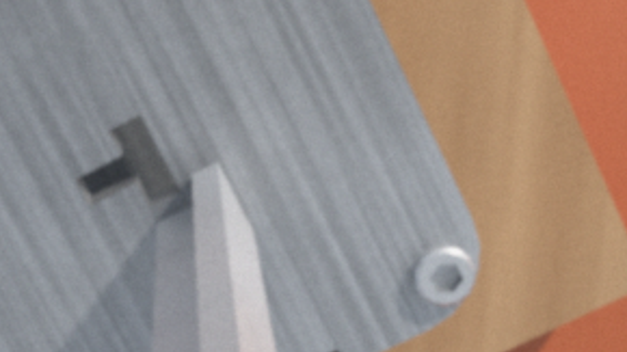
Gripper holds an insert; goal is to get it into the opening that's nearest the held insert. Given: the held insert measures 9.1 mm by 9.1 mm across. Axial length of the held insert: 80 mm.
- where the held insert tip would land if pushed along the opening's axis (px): (198, 213)
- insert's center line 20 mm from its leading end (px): (202, 266)
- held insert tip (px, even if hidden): (198, 214)

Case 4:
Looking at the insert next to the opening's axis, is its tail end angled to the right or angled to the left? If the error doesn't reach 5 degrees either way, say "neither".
neither

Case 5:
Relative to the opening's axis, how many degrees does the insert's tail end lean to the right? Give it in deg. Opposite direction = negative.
-1
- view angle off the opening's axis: 13 degrees

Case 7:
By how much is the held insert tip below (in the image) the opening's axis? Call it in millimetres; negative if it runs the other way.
4.6

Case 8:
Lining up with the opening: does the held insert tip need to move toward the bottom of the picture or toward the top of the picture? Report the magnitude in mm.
4.6 mm up

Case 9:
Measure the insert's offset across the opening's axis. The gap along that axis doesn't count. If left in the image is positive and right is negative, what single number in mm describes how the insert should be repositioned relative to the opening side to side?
+8.7 mm

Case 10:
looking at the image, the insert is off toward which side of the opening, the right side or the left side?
the right side

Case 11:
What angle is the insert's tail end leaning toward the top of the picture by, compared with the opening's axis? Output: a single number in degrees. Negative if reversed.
-1
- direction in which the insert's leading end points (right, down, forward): [0.05, -0.31, 0.95]
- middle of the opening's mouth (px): (121, 173)
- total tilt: 1 degree
